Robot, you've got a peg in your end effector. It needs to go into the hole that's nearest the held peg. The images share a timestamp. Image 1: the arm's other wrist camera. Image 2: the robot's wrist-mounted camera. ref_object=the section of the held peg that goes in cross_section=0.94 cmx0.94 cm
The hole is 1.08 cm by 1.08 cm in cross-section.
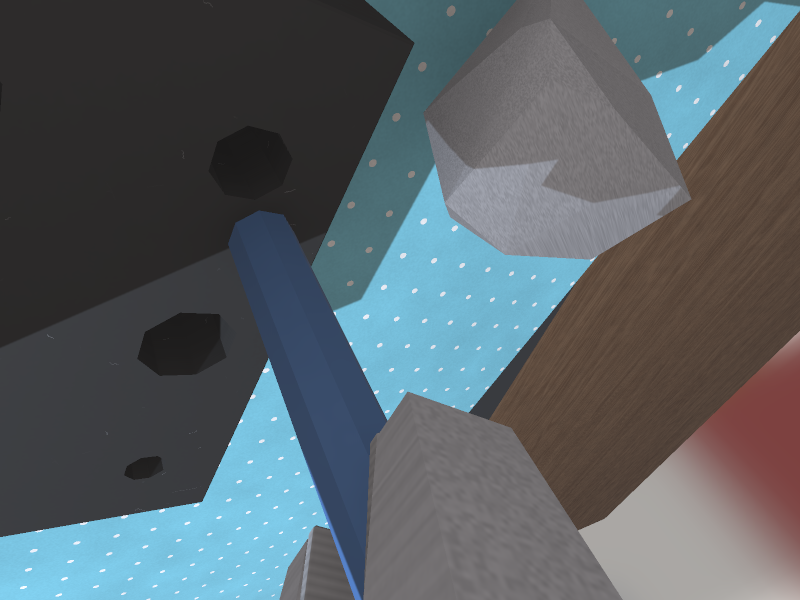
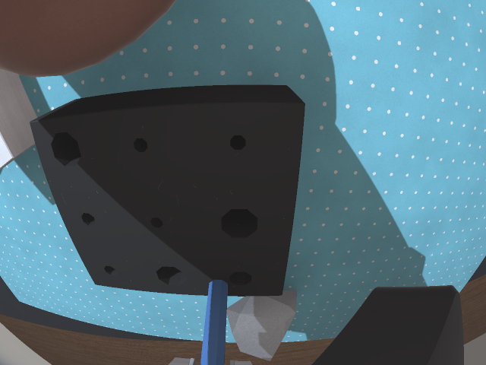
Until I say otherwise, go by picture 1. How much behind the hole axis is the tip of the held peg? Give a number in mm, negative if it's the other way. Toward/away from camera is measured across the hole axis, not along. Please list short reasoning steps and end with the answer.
Picture 1: leading end at (260, 235), hole at (251, 164)
Picture 2: leading end at (218, 284), hole at (240, 278)
Let g be the gap along the axis, d the offset away from picture 1's camera, and s the offset to the right in picture 1
s ≈ -3.3 mm
In picture 1 it looks 10.0 mm out along the axis: 0.55 g + 0.83 d + 0.03 s = 10.0
In picture 2 it looks 3.5 mm out along the axis: 0.78 g + 0.41 d + 0.48 s = 3.5
Solving: g = 0.2 mm, d = 12.0 mm
Answer: 12.0
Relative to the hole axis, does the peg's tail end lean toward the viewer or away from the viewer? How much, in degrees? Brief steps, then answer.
If it were straight, the peg would be seen about 40° from end-on
It's seen about 39° from end-on
Its tail end leans 40 - 39 = 1° toward the viewer, so its leading end points away from the viewer
Answer: Toward, 1°
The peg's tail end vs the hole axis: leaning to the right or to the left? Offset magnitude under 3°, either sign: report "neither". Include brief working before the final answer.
Leading end at (260, 235)
30 mm back along its center line: (323, 382)
If it were straight, that would be at (329, 383)
The difference has a component of 4.5 px to the left
At about 8.42 px/mm, that's 4.5 / 8.42 = 0.5 mm
Its tail end leans asin(0.5 / 30) = 1° that way, so its leading end points to the right
Answer: neither
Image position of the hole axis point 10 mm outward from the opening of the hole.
(272, 205)
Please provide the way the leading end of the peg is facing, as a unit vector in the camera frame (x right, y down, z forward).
[-0.41, -0.66, 0.63]
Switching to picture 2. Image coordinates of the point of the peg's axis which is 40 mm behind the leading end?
(213, 354)
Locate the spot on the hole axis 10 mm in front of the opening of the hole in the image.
(240, 294)
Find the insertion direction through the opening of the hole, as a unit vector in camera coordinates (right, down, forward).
[0.00, -0.50, 0.87]
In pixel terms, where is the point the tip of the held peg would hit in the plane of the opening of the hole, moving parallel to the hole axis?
(218, 284)
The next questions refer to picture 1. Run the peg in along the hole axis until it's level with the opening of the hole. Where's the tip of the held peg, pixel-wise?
(260, 234)
